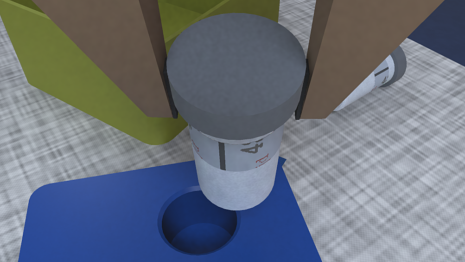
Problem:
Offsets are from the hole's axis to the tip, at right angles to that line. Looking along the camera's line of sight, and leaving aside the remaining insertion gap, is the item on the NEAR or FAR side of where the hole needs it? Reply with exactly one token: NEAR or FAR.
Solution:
NEAR
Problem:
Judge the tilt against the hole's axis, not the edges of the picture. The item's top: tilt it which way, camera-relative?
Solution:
Away from the camera.
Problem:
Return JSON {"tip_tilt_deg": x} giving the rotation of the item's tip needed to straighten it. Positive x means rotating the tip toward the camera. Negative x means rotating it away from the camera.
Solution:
{"tip_tilt_deg": 13.7}
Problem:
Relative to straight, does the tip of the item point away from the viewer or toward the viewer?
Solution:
away
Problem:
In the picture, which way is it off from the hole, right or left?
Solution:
right
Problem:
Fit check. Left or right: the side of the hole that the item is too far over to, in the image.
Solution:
Right
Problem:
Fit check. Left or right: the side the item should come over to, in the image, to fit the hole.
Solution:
Left
